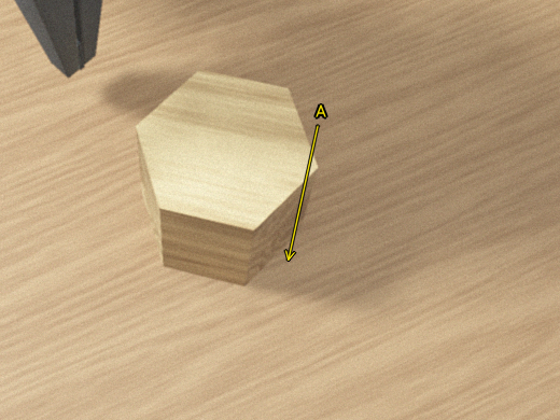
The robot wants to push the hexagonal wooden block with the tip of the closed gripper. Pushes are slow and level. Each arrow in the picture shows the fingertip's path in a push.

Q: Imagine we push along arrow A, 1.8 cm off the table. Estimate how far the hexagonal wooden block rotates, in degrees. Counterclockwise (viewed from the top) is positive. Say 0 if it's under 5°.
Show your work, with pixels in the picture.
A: The push goes from (317, 125) to (288, 259).
In the picture, it goes mostly down.
The center of mass is at (222, 181). Projected to the push's height, it's at (222, 187).
The push's line passes right of the center of mass.
Pushing down, right of the center of mass, turns it clockwise.
Answer: -26
